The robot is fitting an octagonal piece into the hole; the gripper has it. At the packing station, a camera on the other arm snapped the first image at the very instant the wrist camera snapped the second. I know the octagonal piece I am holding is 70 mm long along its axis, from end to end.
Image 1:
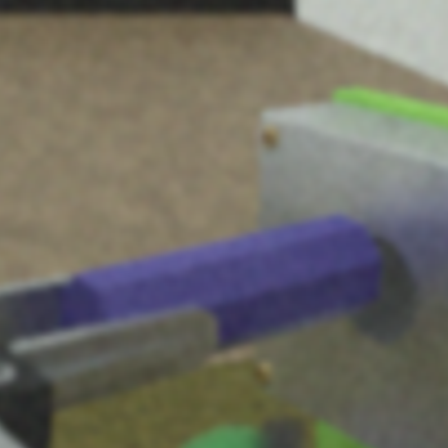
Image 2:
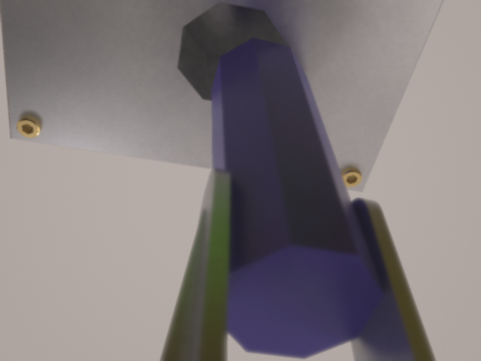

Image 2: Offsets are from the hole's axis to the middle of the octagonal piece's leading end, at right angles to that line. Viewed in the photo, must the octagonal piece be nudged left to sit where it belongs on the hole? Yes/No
Yes
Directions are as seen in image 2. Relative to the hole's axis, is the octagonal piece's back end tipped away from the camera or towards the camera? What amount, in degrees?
Towards, 1 degree
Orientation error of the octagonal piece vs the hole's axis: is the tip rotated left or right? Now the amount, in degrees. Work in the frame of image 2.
Left, 2 degrees
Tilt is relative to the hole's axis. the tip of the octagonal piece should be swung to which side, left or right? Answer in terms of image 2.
right
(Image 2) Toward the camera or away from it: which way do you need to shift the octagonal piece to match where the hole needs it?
Toward
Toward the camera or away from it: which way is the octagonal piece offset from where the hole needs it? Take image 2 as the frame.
Away
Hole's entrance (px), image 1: [376, 289]
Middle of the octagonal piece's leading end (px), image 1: [349, 262]
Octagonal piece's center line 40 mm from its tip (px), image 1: [210, 299]
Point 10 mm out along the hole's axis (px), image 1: [345, 298]
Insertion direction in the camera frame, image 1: [0.75, -0.16, 0.64]
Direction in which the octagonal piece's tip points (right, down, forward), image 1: [0.78, -0.17, 0.61]
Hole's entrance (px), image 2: [231, 57]
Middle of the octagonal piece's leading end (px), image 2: [258, 83]
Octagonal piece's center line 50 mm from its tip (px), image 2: [281, 213]
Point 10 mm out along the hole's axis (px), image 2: [231, 75]
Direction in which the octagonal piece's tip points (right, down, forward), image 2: [-0.05, -0.59, 0.81]
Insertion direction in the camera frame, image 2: [-0.01, -0.60, 0.80]
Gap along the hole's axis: 1.8 mm
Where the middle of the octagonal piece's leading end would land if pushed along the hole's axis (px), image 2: [258, 80]
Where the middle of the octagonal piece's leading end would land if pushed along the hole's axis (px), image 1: [354, 261]
